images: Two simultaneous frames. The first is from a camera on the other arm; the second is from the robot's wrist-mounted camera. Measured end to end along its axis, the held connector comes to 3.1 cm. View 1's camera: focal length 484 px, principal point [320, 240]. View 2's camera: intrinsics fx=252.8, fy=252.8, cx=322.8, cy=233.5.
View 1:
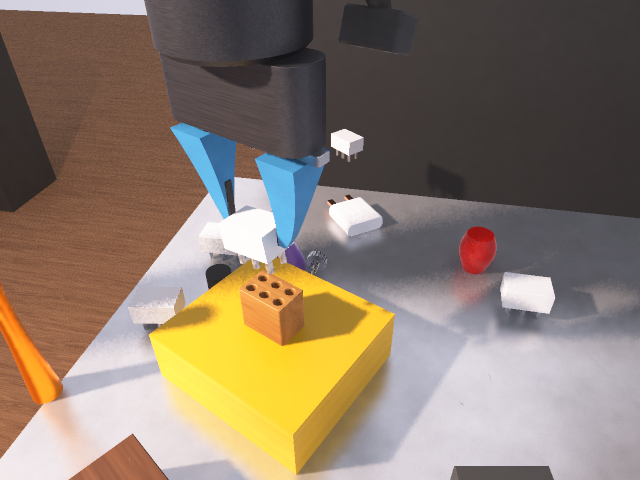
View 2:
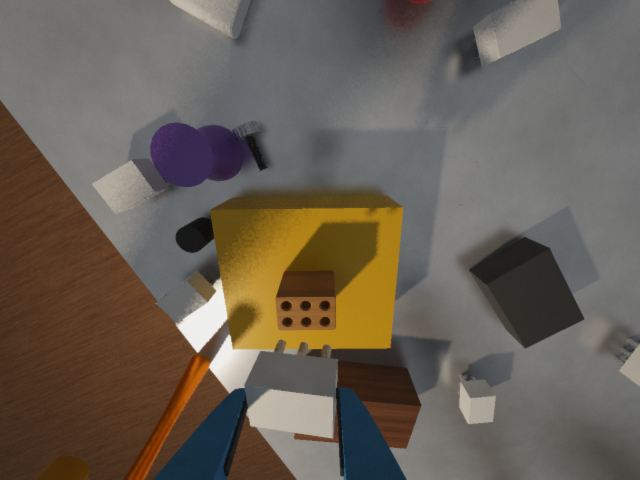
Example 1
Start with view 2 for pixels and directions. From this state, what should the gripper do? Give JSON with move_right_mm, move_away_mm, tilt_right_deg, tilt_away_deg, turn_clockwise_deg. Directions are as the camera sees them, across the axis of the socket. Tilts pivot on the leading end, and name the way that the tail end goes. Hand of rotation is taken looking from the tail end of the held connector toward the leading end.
{"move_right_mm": -1.2, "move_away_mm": -4.7, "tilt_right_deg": 8, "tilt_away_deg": -2, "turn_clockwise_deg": -1}
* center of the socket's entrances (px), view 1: [270, 289]
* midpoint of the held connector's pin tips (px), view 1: [263, 261]
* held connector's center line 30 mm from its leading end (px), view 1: [253, 221]
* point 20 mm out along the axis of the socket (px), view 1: [268, 266]
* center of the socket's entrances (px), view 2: [306, 313]
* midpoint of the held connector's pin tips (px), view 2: [304, 354]
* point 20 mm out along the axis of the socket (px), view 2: [303, 336]
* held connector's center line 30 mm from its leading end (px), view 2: [289, 410]
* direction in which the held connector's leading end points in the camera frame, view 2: [0.14, -0.35, 0.93]
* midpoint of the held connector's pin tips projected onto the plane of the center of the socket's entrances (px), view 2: [307, 320]
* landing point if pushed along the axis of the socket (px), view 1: [266, 293]
